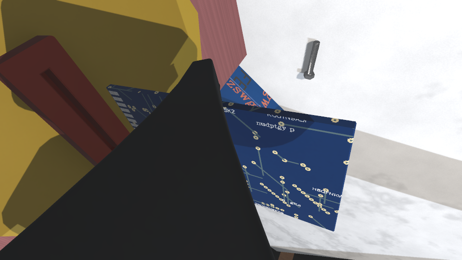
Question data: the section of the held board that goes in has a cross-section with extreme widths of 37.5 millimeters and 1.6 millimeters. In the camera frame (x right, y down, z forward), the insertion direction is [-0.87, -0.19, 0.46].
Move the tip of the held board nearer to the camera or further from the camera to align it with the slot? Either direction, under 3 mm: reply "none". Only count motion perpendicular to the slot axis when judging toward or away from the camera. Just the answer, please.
nearer
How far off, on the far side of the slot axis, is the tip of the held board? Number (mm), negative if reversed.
4.0
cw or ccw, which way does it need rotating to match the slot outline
ccw
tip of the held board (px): (140, 134)
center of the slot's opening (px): (88, 118)
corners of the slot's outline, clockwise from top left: (41, 74), (49, 68), (121, 149), (116, 155)
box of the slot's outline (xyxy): [41, 68, 121, 155]
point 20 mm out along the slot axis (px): (126, 129)
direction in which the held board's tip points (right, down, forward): [-0.87, -0.18, 0.46]
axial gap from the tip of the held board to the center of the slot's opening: 21.8 mm
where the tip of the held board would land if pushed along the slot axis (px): (98, 122)
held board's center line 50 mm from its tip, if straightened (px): (293, 177)
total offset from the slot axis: 4.1 mm
